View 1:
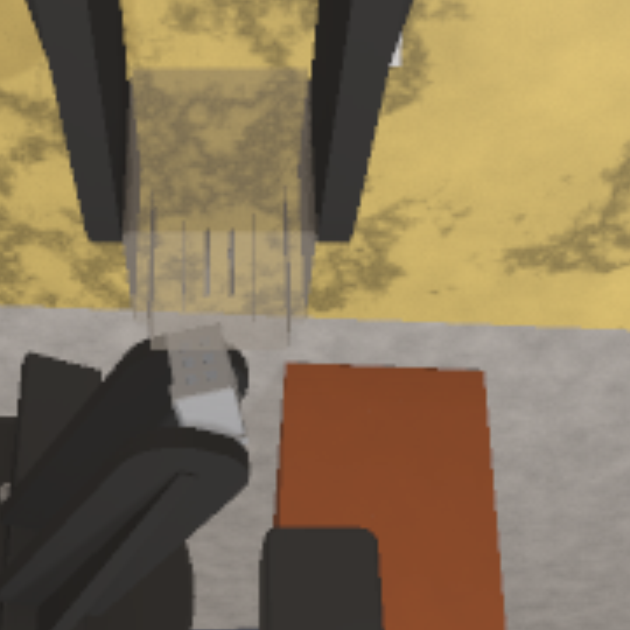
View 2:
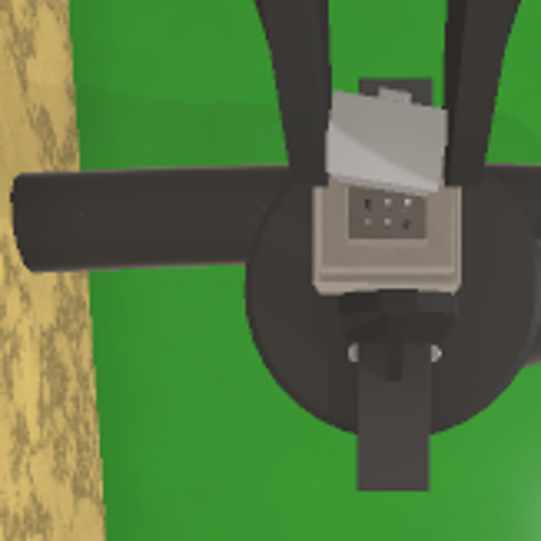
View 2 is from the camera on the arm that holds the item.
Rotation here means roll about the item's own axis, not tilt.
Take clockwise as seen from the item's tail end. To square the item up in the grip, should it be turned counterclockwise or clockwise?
counterclockwise

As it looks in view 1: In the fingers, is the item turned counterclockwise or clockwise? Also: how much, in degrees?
counterclockwise, 9 degrees
